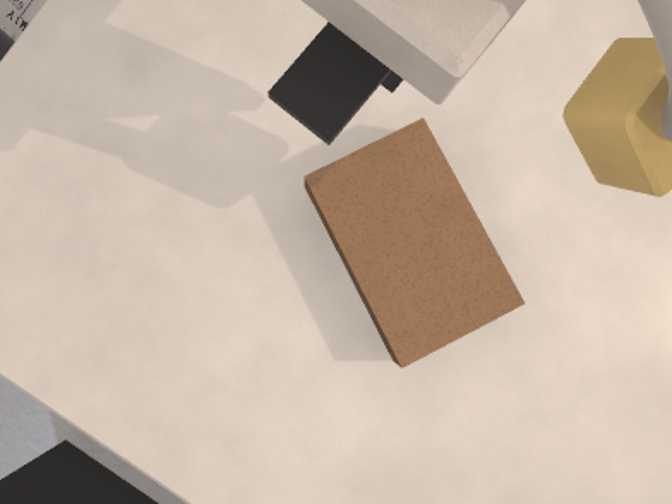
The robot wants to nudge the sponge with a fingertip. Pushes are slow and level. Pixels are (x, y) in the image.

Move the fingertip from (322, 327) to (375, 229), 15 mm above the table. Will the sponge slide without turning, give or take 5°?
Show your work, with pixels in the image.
In the image, it goes mostly up.
The center of mass is at (408, 241).
The push's line passes left of the center of mass.
Pushing up, left of the center of mass, turns it clockwise.
Answer: No.
